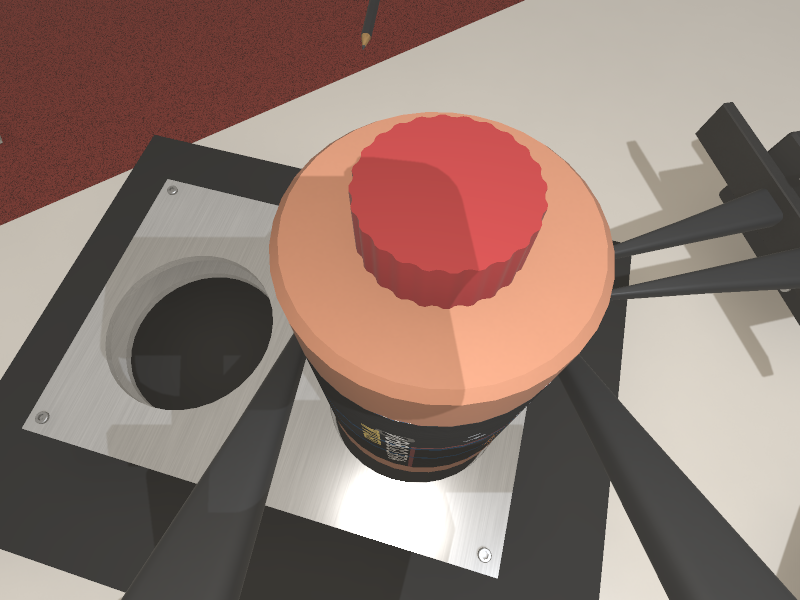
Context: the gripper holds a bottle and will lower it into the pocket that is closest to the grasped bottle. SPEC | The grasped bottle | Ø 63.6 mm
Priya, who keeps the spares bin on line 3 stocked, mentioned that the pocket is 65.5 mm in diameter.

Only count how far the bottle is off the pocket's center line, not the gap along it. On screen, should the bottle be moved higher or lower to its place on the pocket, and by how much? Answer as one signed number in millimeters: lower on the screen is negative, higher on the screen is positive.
-1.1 mm
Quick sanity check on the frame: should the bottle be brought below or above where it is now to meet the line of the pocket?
Below
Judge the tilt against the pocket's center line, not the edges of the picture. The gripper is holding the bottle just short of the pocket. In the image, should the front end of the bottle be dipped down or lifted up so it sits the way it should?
up
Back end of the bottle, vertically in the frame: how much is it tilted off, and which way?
2°, up
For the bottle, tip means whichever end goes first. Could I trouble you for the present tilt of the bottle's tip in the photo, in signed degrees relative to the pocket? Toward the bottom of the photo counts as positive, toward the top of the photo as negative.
+2°
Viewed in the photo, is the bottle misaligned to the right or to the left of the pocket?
Right
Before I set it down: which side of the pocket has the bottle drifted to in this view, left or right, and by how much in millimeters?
Right, 0.7 millimeters
